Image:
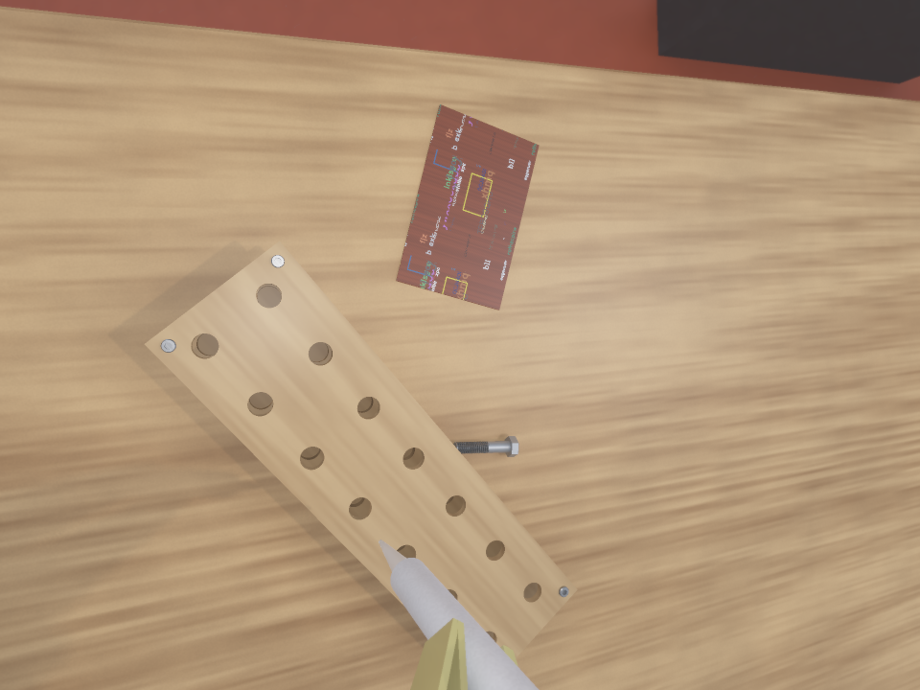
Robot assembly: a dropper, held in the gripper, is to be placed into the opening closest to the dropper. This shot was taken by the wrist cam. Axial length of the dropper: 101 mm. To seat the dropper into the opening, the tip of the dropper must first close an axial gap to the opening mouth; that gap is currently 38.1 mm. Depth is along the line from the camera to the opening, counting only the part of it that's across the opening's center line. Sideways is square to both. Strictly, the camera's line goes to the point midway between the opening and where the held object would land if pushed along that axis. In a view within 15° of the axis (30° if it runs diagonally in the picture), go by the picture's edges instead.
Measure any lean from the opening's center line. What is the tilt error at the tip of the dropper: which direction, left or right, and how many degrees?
Left, 5°
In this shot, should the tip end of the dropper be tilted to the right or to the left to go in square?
It should be tilted to the right.
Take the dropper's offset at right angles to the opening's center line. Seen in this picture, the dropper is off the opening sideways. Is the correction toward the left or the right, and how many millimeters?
Toward the left, 1.4 mm
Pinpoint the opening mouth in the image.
(360, 508)
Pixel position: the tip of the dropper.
(380, 541)
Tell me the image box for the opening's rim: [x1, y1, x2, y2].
[348, 497, 371, 519]
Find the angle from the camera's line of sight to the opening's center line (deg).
21°
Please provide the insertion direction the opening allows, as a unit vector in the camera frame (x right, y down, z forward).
[-0.33, -0.05, 0.94]
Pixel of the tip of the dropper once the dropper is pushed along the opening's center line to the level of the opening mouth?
(362, 504)
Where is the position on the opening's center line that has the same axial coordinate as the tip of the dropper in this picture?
(378, 546)
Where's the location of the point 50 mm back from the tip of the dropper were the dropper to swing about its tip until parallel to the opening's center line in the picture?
(419, 619)
